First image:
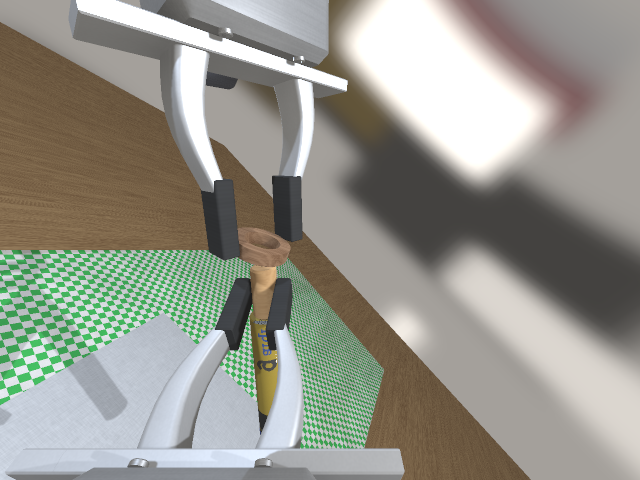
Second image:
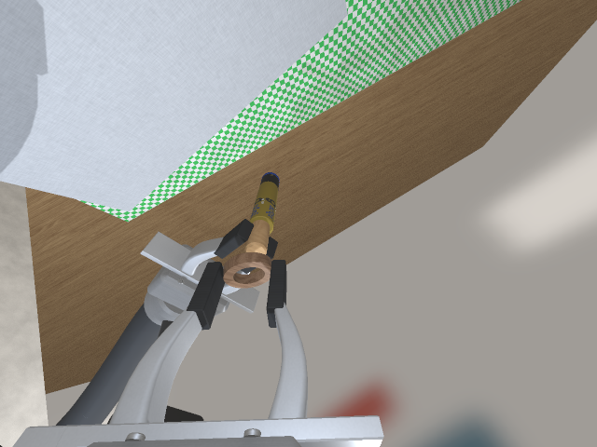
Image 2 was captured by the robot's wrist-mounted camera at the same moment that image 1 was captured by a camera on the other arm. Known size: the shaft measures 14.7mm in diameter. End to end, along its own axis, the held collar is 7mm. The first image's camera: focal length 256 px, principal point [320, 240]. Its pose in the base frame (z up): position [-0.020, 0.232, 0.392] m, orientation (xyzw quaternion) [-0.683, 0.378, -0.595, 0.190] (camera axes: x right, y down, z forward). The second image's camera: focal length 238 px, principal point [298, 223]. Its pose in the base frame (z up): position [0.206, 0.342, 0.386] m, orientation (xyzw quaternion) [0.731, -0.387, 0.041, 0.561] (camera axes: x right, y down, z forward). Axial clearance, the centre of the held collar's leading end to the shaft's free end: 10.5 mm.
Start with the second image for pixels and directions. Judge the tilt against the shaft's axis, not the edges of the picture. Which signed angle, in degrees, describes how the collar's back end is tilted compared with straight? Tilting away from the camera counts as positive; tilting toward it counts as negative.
+13°

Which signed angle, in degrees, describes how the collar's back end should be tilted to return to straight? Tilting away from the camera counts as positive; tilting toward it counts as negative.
-13°

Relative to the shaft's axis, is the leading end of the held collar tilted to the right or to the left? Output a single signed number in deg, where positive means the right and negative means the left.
-16

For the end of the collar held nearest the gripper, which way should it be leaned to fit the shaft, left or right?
left
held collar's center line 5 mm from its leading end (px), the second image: [249, 272]
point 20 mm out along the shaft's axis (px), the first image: [260, 232]
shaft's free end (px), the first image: [262, 266]

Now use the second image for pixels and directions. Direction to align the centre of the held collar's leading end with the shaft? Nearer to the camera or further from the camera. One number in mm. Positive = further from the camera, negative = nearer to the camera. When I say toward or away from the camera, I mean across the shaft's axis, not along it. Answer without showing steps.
-3.9

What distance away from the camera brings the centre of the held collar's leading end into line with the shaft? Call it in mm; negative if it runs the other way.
-3.9
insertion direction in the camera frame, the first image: [0.00, 0.96, 0.29]
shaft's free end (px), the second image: [255, 251]
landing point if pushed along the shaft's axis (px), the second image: [250, 255]
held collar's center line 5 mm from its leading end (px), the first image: [261, 243]

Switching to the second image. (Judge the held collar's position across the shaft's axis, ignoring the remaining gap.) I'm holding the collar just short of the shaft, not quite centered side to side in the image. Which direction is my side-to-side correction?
Rightward.

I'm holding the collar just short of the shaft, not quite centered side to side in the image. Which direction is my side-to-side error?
Leftward.
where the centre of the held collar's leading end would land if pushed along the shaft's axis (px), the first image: [260, 270]
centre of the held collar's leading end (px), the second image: [248, 266]
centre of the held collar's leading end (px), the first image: [259, 251]
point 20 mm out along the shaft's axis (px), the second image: [251, 273]
